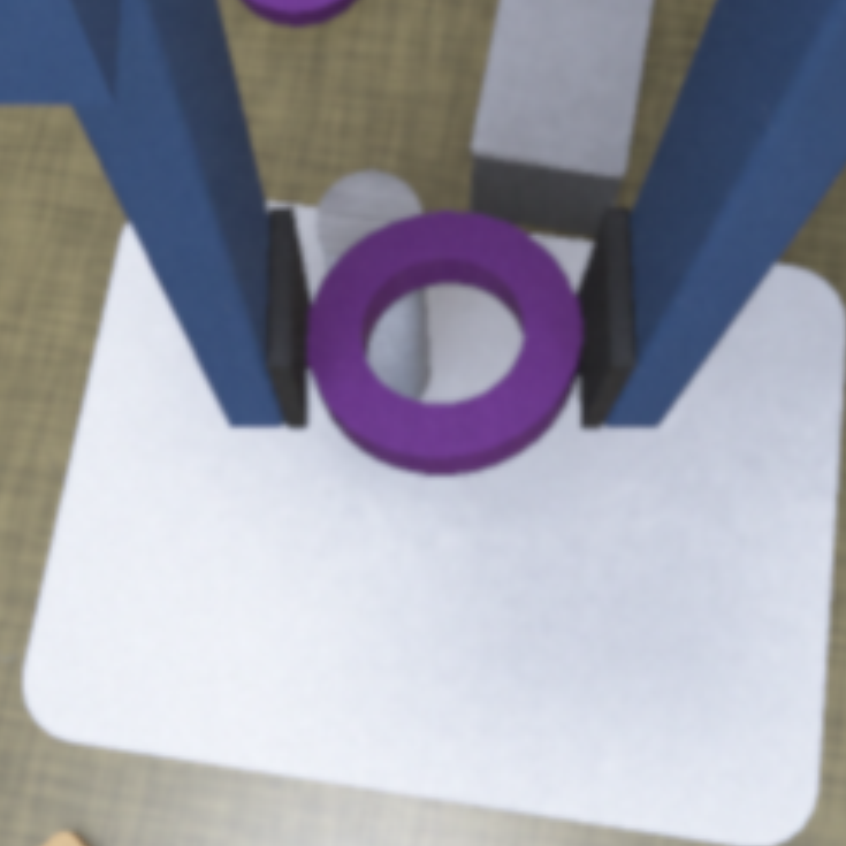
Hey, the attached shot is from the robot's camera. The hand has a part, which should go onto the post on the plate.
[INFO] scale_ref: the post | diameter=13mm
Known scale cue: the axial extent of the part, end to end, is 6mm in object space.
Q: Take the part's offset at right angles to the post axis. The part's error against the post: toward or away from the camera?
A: Toward

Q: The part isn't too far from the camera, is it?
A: No, it isn't.

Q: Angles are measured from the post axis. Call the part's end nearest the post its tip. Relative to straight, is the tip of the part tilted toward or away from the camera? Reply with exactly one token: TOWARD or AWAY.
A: TOWARD

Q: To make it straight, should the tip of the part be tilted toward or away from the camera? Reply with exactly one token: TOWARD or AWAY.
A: AWAY

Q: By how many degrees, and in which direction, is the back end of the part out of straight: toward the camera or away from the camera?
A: 8°, away from the camera

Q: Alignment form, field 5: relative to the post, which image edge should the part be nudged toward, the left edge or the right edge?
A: Left edge

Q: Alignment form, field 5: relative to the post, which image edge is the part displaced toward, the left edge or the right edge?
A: Right edge

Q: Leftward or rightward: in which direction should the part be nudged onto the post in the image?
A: Leftward
